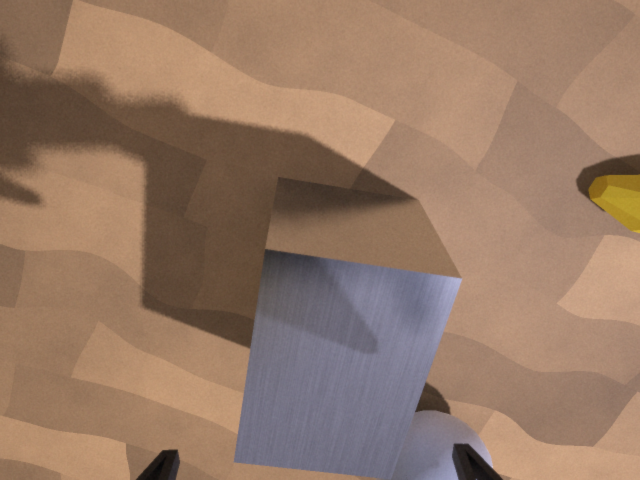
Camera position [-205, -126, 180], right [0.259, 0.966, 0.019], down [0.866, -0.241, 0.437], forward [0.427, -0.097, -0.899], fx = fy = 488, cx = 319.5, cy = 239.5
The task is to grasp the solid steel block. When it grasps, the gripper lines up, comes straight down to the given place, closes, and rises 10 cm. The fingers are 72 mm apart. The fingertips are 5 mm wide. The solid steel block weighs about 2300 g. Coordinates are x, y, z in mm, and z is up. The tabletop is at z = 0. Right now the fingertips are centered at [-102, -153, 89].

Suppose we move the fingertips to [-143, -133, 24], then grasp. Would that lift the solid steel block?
No.
